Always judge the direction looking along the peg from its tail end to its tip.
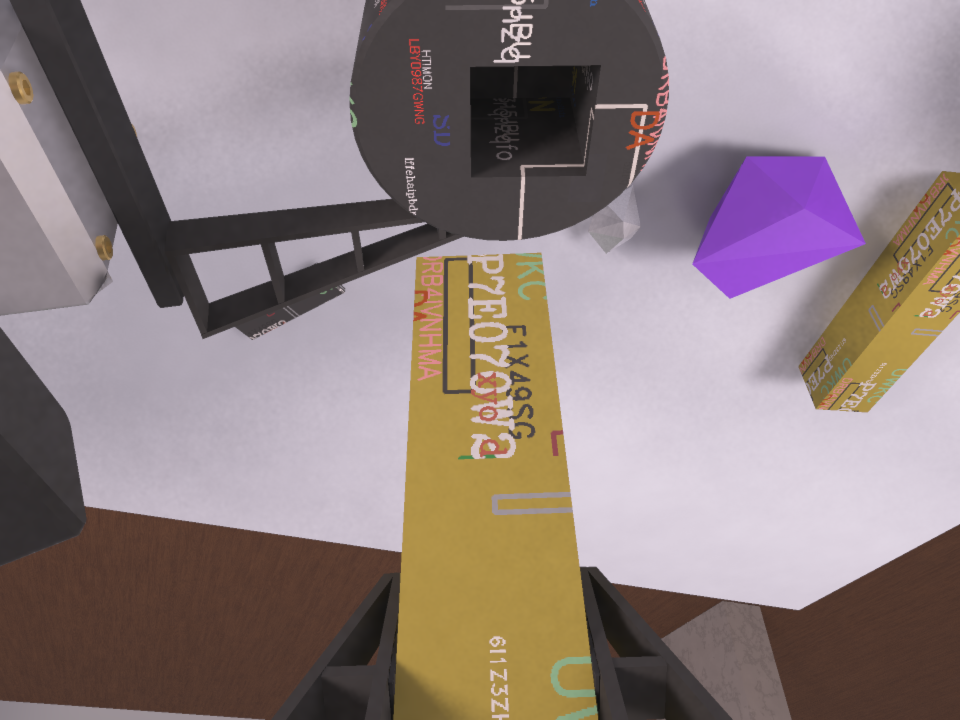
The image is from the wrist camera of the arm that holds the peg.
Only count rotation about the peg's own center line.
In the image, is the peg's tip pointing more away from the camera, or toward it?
away

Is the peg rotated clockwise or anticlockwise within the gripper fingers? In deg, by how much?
0 degrees
